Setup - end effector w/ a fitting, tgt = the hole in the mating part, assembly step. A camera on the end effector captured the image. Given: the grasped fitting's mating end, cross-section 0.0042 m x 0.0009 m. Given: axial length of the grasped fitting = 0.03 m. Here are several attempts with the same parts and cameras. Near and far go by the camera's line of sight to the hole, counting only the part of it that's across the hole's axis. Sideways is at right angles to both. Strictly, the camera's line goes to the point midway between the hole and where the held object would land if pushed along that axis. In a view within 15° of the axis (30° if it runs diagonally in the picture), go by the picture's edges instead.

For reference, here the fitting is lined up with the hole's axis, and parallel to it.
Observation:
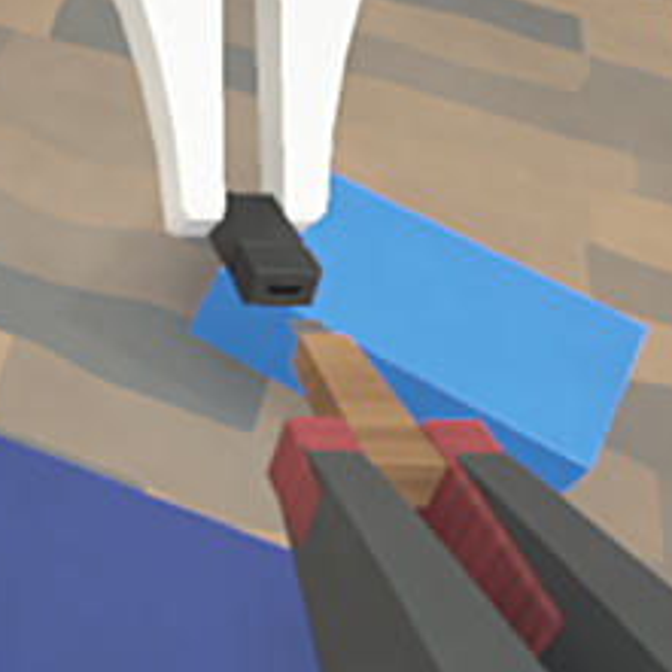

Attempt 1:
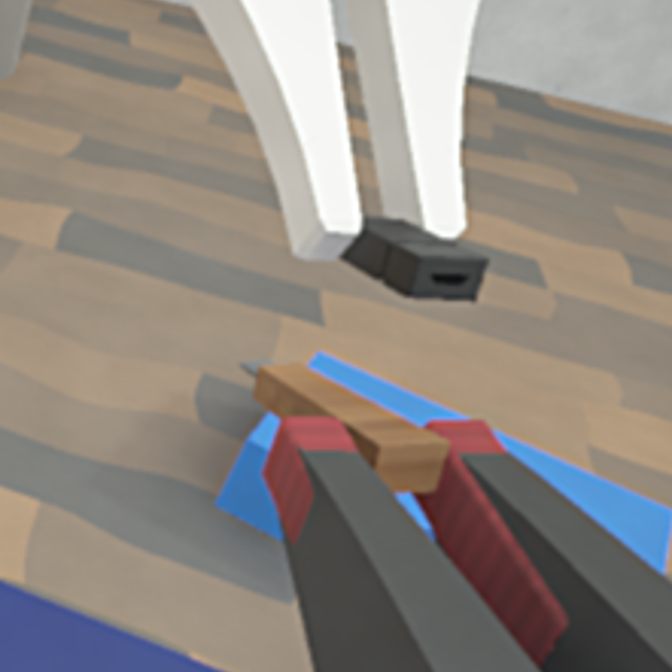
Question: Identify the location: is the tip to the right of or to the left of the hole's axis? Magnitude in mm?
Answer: 21.7 mm left
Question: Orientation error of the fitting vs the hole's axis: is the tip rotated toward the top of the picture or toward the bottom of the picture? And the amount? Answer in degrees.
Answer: 0.2° up

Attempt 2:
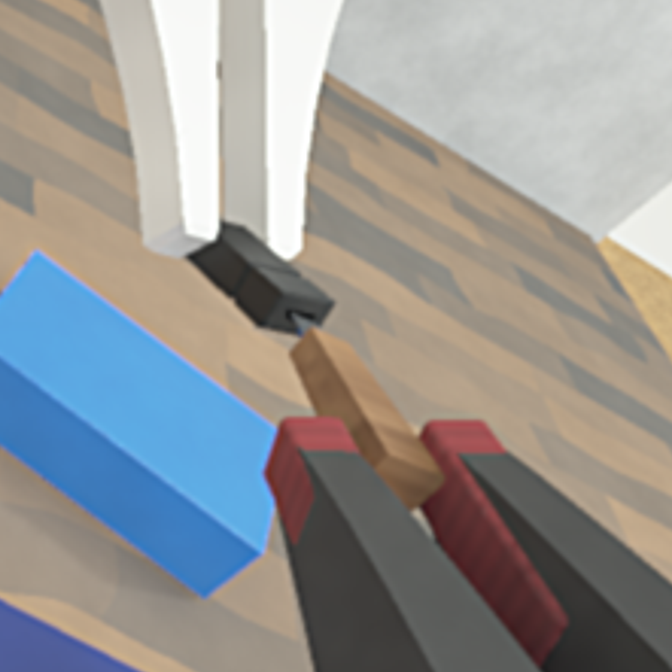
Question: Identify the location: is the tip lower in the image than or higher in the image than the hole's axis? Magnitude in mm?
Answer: 0.2 mm lower
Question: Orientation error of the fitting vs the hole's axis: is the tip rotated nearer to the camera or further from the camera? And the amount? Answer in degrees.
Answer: 9.5° further

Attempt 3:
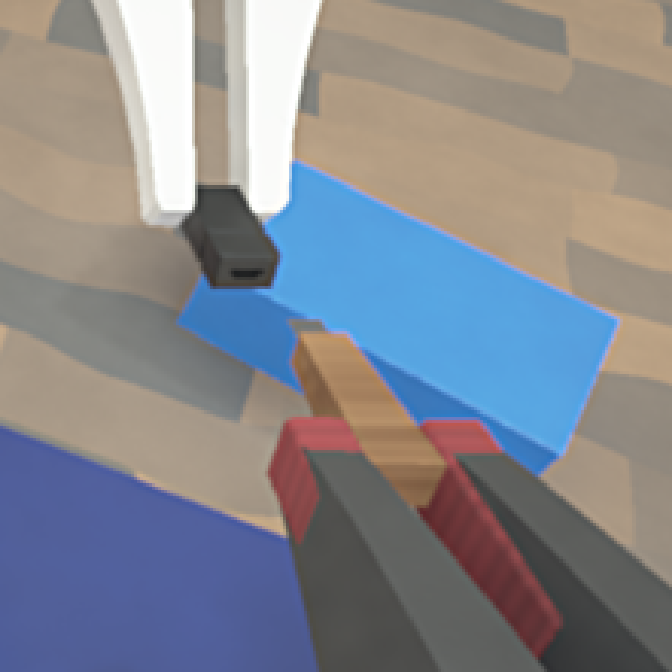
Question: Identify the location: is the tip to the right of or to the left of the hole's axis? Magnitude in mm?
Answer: 3.0 mm right
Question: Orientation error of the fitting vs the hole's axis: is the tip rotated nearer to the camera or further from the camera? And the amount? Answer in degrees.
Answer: 0.1° nearer

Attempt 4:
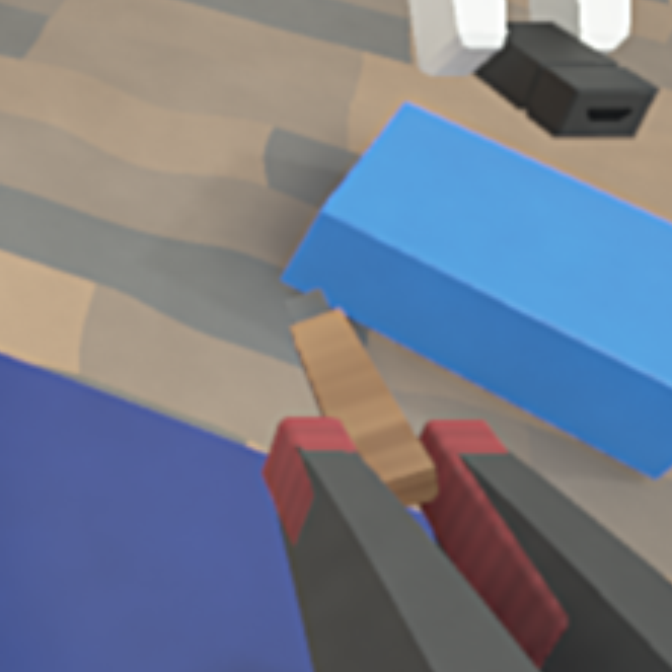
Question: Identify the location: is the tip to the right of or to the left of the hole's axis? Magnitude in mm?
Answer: 33.1 mm left
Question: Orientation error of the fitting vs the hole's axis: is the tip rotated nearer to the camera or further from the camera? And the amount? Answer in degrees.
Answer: 8.0° nearer

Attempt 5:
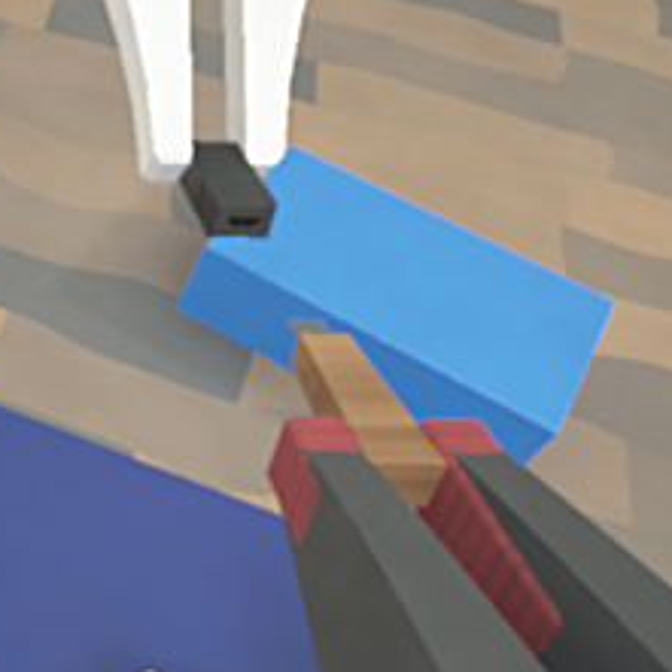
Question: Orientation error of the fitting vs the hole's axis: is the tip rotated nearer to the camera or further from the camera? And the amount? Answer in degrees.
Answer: 0.2° further
